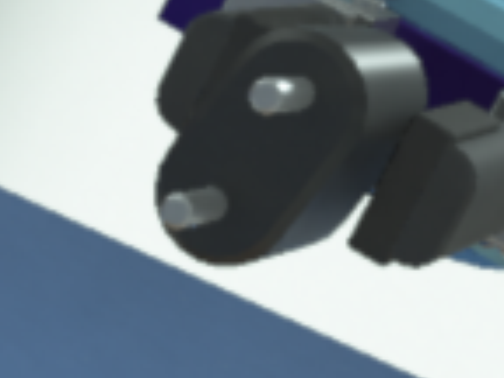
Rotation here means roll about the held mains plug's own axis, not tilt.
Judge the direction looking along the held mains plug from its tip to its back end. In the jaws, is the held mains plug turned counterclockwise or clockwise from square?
clockwise
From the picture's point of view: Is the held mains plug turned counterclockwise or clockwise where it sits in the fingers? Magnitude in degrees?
clockwise, 10 degrees
